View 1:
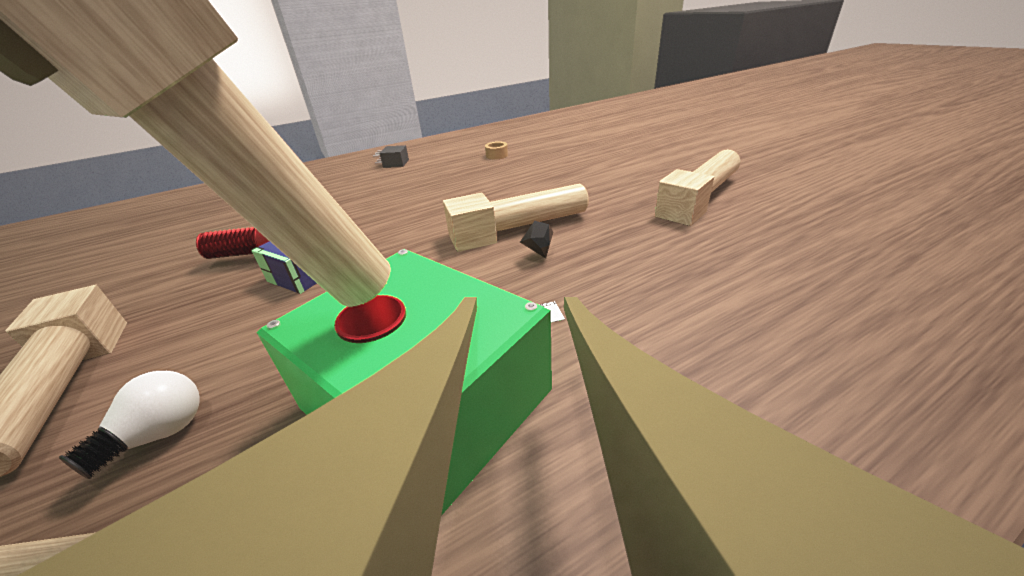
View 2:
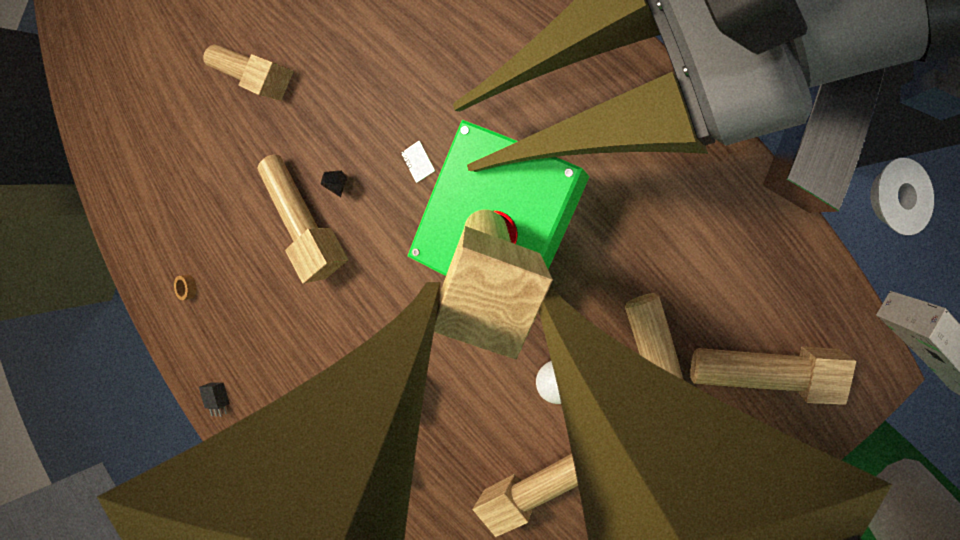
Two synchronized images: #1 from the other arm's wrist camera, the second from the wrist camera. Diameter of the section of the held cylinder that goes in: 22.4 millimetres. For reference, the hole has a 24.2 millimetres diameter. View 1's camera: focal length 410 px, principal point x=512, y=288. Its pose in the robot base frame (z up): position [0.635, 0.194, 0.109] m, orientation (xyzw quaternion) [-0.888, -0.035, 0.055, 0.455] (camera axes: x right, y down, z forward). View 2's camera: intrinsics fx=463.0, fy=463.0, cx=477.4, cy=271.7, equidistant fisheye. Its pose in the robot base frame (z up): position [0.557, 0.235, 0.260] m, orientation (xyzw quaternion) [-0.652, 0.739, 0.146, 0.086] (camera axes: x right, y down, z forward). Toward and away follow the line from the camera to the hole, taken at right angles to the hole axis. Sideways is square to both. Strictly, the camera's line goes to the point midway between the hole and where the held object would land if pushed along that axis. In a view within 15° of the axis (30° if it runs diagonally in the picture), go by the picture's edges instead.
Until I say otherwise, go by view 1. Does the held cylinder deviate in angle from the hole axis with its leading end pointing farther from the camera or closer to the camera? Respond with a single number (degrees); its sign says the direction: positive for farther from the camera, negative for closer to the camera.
+6.6
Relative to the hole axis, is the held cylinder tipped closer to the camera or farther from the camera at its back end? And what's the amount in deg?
6.6° closer
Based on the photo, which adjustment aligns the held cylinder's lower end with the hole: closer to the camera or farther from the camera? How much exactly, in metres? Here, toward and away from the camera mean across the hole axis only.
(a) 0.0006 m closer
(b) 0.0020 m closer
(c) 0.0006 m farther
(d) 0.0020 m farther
d
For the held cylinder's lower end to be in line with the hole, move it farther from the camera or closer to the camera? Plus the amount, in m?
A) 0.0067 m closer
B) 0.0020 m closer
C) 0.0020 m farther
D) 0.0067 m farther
C
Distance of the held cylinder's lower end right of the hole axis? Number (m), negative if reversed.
+0.0023
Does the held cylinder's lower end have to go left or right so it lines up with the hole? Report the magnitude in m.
0.0023 m left
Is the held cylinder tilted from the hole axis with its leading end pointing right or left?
Right
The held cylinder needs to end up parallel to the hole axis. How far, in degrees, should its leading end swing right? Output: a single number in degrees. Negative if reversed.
-20.7
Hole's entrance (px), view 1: x=370, y=314
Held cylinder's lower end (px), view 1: x=366, y=284
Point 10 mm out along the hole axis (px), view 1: x=362, y=294
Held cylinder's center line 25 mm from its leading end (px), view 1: x=320, y=237
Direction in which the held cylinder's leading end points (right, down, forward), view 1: [0.33, 0.59, 0.73]
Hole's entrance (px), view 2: x=493, y=234
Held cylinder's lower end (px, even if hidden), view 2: x=485, y=229
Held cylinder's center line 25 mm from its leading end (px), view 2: x=486, y=240
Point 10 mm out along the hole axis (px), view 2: x=487, y=235
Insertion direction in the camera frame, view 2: [0.32, -0.10, 0.94]
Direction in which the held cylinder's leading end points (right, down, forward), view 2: [0.00, -0.30, 0.95]
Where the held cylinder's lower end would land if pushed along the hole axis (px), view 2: x=493, y=229
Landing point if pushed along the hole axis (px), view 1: x=376, y=315
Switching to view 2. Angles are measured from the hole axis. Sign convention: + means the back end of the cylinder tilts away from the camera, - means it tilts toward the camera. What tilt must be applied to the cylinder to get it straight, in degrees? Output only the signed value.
+17.6
